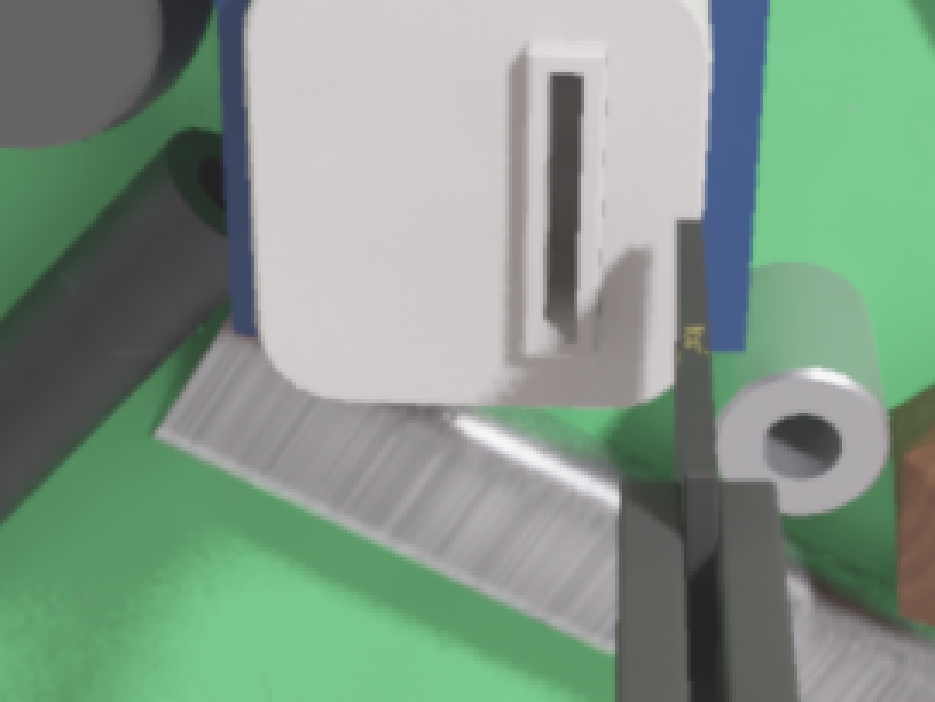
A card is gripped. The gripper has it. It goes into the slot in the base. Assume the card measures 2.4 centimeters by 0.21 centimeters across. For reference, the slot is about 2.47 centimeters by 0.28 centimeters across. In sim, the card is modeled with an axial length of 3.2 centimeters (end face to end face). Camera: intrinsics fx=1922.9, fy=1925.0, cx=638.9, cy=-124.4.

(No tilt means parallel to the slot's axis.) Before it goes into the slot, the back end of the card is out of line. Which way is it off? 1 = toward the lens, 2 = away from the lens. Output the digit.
1
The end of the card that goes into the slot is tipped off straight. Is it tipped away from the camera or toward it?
away
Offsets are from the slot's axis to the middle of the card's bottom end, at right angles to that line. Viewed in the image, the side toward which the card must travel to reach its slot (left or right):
Left
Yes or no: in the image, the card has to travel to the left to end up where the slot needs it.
Yes
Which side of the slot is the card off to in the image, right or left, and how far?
Right, 10.0 mm
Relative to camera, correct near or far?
Near
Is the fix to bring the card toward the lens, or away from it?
Toward the lens, 11.1 mm.
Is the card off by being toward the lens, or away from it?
Away from the lens, 11.1 mm.
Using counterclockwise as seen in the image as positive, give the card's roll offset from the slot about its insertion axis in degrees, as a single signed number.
2
